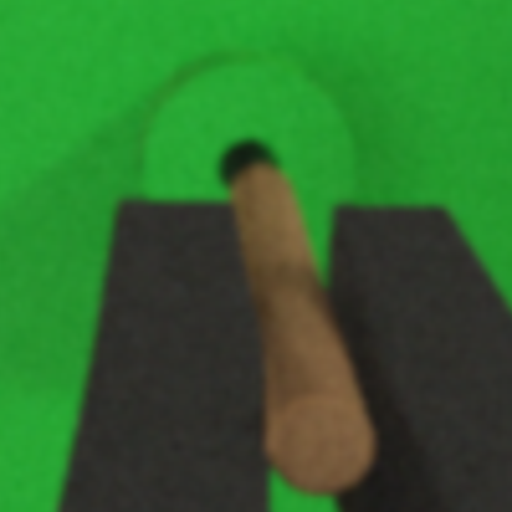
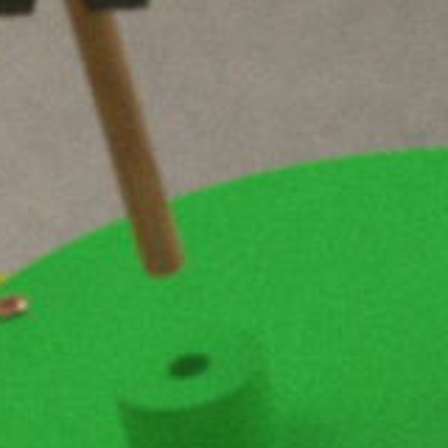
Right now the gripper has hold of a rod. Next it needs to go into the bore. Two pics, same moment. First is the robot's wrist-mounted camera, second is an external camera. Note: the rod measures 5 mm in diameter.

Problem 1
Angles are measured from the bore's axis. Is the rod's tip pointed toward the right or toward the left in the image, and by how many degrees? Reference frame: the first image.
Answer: Toward the right, 2°
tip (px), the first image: [261, 196]
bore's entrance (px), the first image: [248, 170]
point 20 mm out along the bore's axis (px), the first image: [267, 209]
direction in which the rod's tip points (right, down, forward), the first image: [0.06, -0.15, 0.99]
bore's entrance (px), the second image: [187, 365]
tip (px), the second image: [164, 268]
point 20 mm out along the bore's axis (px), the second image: [153, 226]
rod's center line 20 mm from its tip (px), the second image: [123, 125]
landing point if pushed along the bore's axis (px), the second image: [188, 365]
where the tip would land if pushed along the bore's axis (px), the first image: [249, 170]
